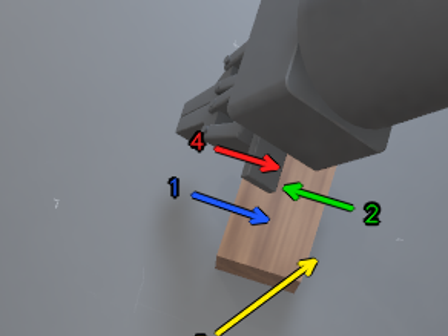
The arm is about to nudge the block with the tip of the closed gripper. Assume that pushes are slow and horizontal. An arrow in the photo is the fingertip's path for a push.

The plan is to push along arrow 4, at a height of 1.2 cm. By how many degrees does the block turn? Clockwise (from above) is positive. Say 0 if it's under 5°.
34
